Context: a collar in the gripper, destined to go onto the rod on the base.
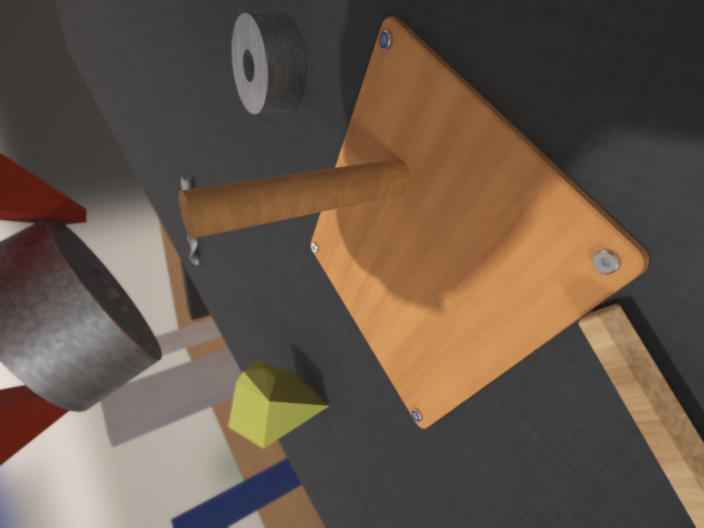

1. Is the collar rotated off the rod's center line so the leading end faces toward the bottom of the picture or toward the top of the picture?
Up
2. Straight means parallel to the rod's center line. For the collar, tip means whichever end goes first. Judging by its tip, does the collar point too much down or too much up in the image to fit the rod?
up
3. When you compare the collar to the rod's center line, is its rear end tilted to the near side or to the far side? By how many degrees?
Far side, 8°
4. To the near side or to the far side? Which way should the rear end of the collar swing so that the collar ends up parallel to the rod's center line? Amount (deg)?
Near side, 8°
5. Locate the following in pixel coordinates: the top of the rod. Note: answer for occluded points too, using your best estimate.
[186, 214]
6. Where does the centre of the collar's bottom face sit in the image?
[110, 289]
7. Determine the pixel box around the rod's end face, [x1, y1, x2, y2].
[178, 190, 193, 238]
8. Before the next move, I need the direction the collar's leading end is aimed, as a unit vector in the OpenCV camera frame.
[0.77, -0.56, 0.31]
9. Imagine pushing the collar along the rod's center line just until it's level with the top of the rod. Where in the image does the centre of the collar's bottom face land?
[200, 268]
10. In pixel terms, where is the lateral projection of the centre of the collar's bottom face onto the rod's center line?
[93, 231]
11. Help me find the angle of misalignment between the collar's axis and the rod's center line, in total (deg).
21°
